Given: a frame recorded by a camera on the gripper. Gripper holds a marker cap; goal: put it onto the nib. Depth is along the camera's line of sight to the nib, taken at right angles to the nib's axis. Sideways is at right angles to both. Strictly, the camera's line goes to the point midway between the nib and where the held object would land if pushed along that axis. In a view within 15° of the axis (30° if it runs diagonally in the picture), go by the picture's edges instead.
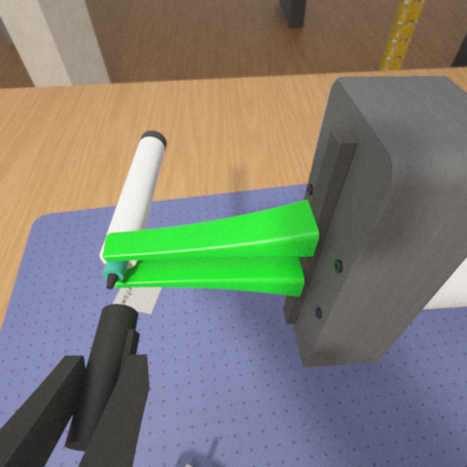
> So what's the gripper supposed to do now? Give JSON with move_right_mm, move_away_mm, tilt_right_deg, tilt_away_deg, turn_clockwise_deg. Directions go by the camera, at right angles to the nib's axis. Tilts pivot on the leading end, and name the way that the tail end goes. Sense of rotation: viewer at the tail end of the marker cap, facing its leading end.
{"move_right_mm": -6.5, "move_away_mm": -1.8, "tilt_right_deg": -1, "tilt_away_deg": 1, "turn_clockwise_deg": 0}
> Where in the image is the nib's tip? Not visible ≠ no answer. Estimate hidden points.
(109, 287)
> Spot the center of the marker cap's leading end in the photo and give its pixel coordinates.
(120, 312)
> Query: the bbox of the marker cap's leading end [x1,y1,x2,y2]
[102, 303, 138, 321]
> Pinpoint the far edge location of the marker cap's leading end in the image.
(117, 320)
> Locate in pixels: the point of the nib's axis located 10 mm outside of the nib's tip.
(102, 310)
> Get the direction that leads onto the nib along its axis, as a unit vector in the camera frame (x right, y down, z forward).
[0.01, -0.74, 0.68]
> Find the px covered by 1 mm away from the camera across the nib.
1.3
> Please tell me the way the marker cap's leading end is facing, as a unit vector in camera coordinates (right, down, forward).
[-0.02, -0.73, 0.68]
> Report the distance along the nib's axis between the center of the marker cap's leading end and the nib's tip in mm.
8.6 mm
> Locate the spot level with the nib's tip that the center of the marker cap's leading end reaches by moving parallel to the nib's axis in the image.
(125, 293)
